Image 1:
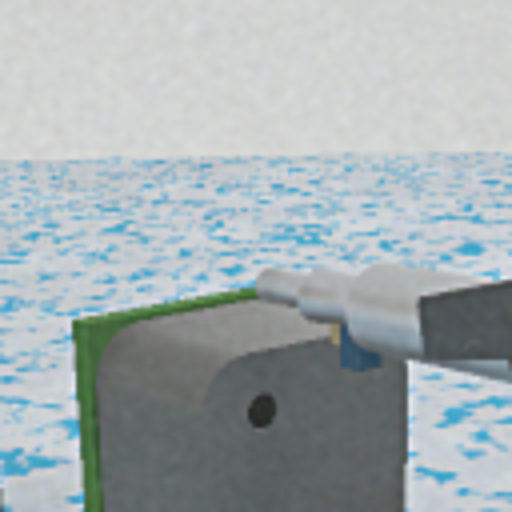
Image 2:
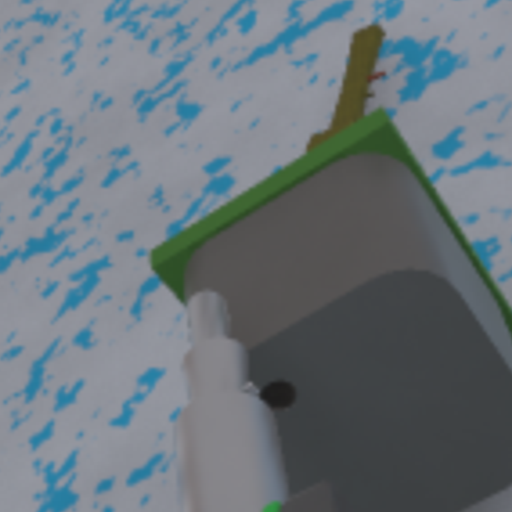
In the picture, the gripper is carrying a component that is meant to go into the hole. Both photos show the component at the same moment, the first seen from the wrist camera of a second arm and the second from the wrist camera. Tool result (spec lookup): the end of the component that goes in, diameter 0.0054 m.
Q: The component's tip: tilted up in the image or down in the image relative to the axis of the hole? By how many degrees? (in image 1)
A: 1° down
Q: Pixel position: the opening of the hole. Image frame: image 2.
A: (278, 396)
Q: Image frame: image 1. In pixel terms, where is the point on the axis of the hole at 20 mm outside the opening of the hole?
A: (343, 438)
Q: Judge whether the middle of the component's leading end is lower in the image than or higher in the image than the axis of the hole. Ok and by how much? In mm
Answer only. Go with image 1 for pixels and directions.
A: 19.0 mm higher
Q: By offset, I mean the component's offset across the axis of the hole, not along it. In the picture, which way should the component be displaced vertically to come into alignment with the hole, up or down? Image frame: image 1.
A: Down
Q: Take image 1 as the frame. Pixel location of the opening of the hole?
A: (262, 411)
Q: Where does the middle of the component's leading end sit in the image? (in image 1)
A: (268, 284)
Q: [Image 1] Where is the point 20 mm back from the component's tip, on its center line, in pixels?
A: (353, 301)
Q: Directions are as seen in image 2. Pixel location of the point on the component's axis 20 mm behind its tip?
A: (220, 399)
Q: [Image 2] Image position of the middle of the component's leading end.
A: (206, 306)
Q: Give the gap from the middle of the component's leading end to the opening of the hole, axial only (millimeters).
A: 0.6
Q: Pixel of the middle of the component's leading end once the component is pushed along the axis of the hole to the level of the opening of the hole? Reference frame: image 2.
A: (206, 303)
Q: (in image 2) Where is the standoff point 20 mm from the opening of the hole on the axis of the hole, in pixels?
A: (296, 492)
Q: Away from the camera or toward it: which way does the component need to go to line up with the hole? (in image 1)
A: away
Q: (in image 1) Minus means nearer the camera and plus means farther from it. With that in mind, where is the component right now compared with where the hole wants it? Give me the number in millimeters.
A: -6.6 mm
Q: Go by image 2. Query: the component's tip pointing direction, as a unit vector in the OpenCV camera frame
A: [-0.14, -0.67, 0.73]
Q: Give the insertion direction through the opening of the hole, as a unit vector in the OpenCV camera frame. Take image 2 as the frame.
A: [-0.13, -0.69, 0.71]
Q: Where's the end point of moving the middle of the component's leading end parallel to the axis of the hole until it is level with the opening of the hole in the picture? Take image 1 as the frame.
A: (265, 283)
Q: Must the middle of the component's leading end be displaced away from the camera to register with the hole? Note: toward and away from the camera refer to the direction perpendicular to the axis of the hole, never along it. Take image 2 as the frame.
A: yes
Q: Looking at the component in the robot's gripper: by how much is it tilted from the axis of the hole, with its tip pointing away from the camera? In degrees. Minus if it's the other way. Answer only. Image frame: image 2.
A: 1
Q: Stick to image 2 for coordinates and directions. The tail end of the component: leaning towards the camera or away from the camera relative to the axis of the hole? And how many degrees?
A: 1° towards
